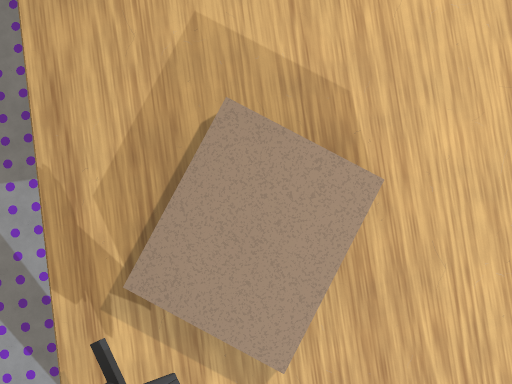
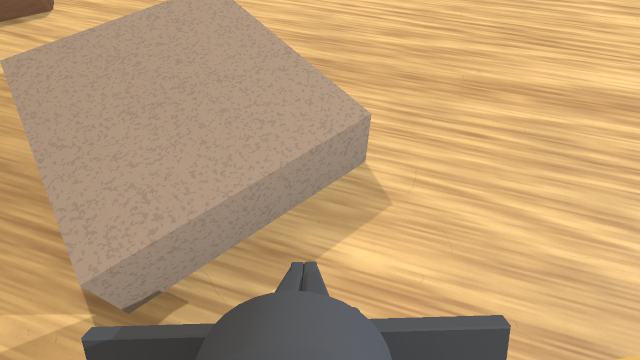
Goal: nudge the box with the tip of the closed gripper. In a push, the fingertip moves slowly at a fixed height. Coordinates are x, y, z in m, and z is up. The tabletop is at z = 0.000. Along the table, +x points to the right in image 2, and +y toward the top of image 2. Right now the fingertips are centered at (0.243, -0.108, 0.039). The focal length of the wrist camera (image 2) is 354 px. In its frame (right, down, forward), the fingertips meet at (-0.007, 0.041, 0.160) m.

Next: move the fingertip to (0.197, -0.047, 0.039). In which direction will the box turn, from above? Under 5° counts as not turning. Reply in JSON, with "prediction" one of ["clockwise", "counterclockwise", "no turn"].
{"prediction": "no turn"}
